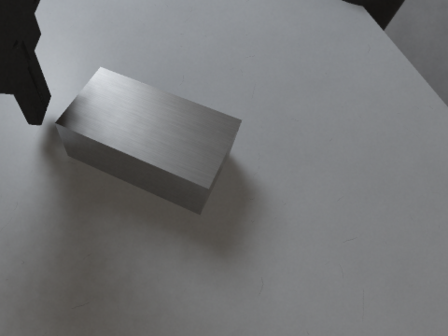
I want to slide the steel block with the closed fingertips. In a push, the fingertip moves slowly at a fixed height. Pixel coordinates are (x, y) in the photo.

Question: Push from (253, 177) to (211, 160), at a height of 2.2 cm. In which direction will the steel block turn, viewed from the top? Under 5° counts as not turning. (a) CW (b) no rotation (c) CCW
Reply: b
